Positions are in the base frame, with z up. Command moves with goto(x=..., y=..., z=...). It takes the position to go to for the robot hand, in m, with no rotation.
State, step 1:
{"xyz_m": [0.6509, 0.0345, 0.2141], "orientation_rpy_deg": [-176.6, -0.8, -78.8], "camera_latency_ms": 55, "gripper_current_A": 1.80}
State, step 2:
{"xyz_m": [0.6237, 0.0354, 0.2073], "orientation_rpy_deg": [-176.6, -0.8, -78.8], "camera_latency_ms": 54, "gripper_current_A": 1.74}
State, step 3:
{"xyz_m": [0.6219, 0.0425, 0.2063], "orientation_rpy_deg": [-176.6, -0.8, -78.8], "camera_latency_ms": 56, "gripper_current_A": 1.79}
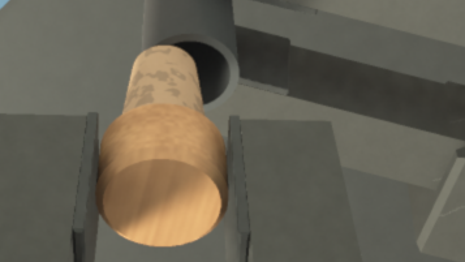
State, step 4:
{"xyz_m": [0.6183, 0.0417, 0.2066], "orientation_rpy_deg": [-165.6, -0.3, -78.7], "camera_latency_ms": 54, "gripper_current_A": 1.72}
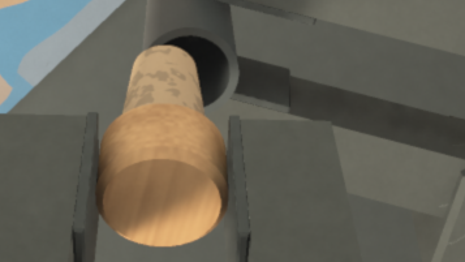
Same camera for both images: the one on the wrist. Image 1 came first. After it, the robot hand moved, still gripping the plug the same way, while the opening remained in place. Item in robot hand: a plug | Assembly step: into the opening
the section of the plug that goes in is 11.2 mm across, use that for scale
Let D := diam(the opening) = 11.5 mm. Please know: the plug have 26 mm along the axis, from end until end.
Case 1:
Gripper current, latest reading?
1.72 A
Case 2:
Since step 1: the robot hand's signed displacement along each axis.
[-0.0326, 0.0072, -0.0075]
